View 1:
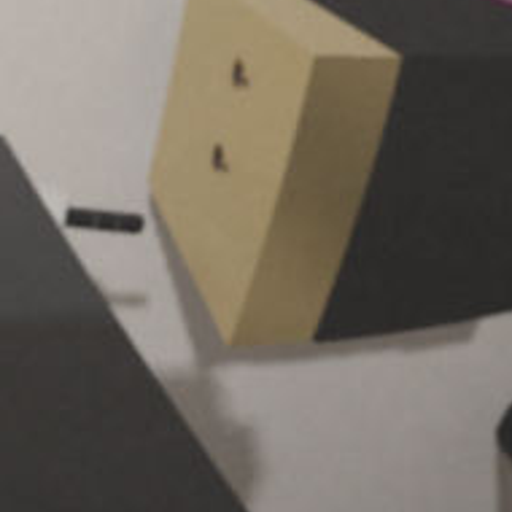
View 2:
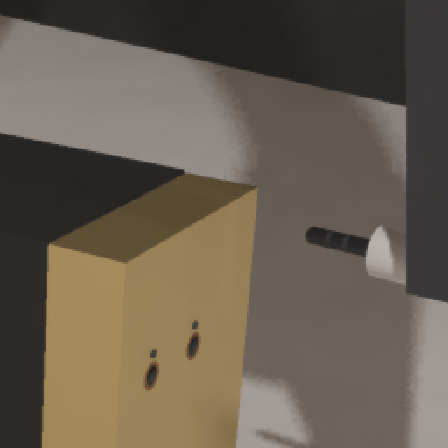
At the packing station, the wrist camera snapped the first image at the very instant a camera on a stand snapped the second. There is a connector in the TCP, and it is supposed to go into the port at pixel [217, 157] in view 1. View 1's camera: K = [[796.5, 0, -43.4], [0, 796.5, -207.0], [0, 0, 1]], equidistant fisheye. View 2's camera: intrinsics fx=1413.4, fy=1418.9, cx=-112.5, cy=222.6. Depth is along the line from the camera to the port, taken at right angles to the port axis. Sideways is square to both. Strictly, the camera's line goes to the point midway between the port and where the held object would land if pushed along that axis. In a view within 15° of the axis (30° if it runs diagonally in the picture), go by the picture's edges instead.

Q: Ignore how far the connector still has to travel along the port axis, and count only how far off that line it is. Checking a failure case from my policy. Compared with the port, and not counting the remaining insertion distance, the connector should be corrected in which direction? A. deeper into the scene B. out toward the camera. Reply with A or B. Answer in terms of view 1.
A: A
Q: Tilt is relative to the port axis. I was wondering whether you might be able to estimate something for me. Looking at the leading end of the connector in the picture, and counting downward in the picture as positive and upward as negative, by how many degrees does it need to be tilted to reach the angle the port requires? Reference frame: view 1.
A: -3°
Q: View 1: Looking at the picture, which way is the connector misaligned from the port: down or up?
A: Down
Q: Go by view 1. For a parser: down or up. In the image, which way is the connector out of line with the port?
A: down
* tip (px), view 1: (142, 224)
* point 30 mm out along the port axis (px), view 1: (72, 150)
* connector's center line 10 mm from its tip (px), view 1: (81, 218)
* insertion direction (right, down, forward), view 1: [0.99, 0.13, 0.01]
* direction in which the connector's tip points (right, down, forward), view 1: [0.98, 0.21, 0.02]
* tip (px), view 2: (308, 234)
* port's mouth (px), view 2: (193, 346)
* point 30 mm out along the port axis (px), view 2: (329, 384)
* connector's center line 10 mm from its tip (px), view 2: (357, 245)
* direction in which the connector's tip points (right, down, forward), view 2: [-0.74, -0.21, 0.64]
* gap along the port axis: 23 mm
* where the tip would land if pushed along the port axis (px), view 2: (198, 210)
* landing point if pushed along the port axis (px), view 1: (276, 224)
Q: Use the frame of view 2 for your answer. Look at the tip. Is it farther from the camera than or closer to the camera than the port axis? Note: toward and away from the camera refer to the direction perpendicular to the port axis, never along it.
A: closer
